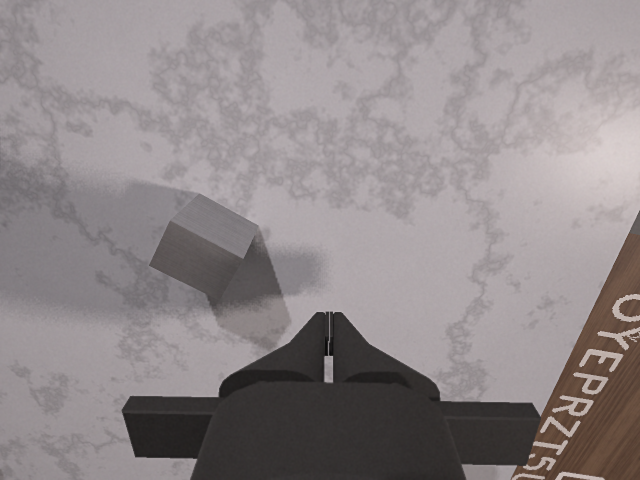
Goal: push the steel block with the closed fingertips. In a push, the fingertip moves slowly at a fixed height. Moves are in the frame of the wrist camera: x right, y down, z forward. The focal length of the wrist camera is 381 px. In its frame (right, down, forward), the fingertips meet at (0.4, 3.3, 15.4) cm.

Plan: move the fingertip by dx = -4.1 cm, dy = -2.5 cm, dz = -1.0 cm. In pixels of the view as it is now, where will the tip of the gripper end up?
(220, 259)

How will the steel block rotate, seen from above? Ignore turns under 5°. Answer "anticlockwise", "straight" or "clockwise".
straight

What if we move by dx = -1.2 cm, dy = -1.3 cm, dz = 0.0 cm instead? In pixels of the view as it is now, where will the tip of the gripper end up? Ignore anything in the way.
(300, 289)

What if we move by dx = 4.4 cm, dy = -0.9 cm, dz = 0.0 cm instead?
(437, 299)
